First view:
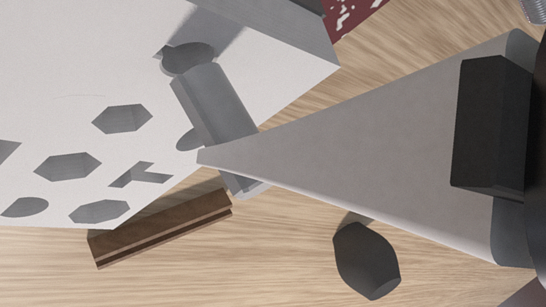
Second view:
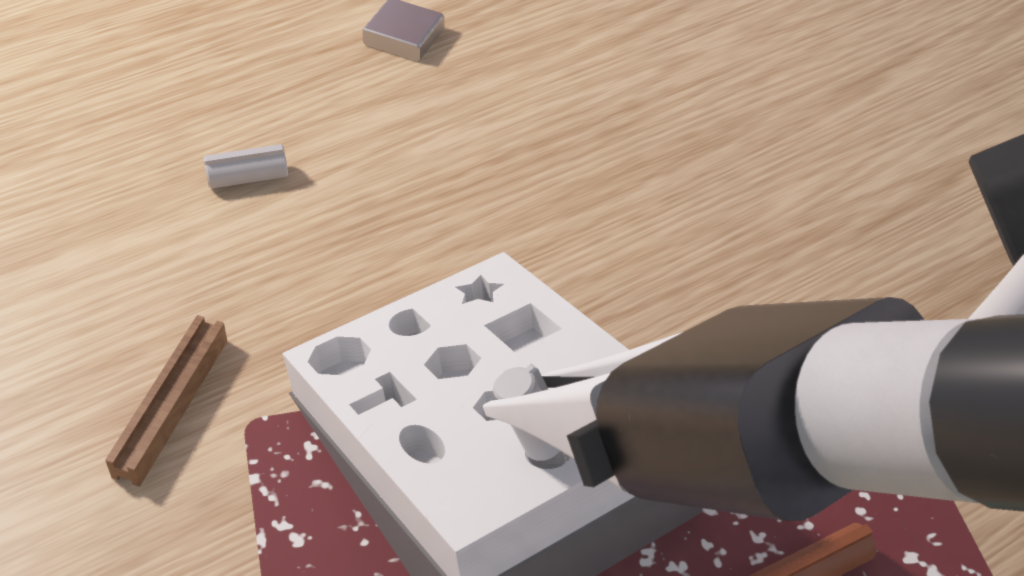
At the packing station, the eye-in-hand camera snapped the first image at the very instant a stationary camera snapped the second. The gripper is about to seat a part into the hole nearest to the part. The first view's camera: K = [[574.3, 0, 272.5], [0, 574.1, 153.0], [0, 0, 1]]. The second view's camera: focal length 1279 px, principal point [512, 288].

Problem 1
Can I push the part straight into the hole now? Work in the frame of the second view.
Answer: Not yet. Swing the part's tail end 12° to the right and 12° away from the viewer, pivoting on its tip. Twist it 5° clockwise, as seen from its tail end. Move the part 1 mm to the right and 1 mm away from the viewer. Then push it straight in.
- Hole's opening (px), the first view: [189, 60]
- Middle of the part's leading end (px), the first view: [196, 75]
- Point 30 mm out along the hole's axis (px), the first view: [211, 143]
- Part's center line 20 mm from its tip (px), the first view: [227, 128]
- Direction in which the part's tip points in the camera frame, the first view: [-0.50, -0.84, 0.20]
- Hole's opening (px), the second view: [548, 452]
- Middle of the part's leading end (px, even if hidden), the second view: [544, 444]
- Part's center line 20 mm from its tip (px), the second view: [529, 415]
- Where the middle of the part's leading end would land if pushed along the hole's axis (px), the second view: [545, 454]
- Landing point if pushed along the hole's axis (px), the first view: [192, 62]
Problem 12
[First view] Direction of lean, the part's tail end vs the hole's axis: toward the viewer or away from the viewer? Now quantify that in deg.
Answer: Away, 10°
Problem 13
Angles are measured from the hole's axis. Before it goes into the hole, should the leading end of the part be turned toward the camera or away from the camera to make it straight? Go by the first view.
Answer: away
